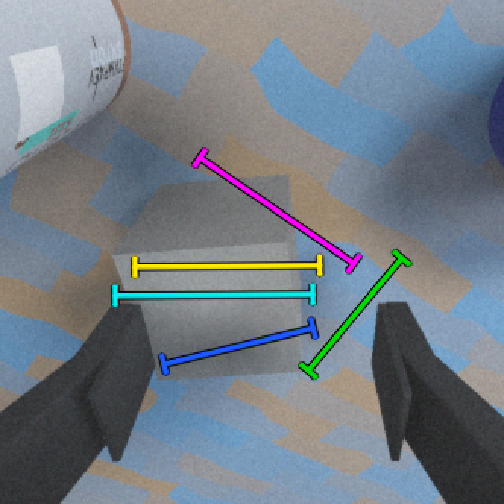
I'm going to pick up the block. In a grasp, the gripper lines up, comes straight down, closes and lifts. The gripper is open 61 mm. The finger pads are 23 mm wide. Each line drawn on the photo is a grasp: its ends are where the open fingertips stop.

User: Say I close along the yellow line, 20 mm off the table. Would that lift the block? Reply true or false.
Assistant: true
